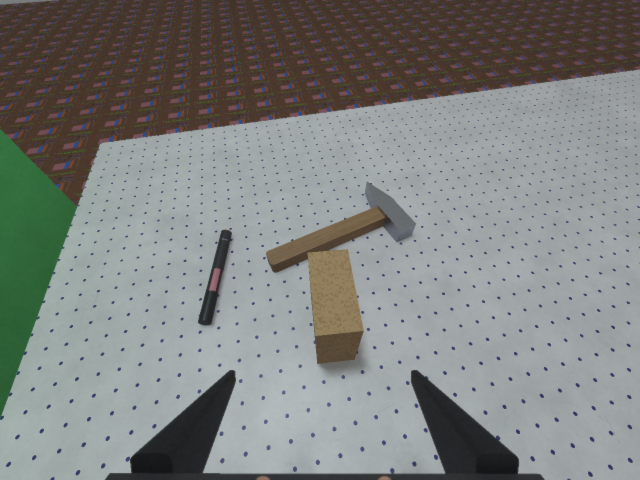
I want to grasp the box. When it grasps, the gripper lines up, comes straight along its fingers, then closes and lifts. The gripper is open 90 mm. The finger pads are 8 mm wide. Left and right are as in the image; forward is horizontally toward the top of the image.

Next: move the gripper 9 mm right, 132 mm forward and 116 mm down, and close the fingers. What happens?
It's held firmly, and lifts cleanly.

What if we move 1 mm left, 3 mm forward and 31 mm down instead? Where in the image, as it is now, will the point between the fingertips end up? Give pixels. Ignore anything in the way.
(322, 381)

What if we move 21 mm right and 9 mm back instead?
(366, 394)

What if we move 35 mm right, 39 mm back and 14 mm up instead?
(413, 475)
